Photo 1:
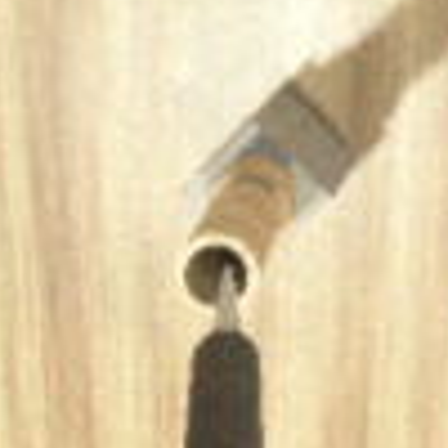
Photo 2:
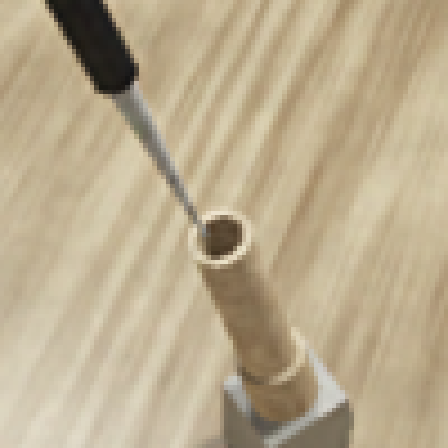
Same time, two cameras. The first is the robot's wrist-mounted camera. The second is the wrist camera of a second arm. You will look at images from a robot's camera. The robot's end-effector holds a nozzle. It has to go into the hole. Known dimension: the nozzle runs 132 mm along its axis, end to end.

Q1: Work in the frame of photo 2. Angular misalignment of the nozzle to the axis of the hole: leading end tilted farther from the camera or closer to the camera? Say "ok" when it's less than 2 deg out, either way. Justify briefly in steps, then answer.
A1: Leading end at (205, 236)
50 mm back along its center line: (125, 93)
If it were straight, that would be at (145, 98)
The difference has a component of 13.8 px farther from the camera
At about 3.84 px/mm, that's 13.8 / 3.84 = 3.6 mm
Its rear end leans asin(3.6 / 50) = 4° that way, so its leading end points closer to the camera
Answer: closer
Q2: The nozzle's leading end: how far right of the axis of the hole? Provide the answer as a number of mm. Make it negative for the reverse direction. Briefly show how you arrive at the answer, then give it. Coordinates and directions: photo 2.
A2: Leading end at (205, 236), hole at (220, 237)
Gap along the axis ≈ 2.8 mm
Pushed straight in, it lands at (207, 243)
Its miss has a component of 13.5 px left
Scale that way ≈ 4.45 px/mm
Offset = 13.5 / 4.45 = 3.0 mm
Answer: -3.0
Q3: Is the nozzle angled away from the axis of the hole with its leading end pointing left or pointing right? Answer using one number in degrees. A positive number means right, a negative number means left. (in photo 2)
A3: 4
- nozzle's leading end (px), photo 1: (228, 269)
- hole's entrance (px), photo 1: (216, 276)
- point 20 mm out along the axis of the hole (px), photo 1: (203, 302)
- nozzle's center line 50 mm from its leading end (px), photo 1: (226, 351)
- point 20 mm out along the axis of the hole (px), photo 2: (199, 186)
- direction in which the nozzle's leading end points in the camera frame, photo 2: [0.35, 0.50, 0.79]
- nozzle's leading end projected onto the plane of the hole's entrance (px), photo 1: (229, 266)
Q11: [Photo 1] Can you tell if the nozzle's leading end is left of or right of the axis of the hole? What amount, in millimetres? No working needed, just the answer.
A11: right, 2.4 mm
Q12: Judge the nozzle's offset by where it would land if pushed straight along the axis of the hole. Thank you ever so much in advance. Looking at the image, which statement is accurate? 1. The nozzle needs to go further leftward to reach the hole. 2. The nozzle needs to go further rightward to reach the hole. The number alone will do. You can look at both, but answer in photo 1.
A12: 1
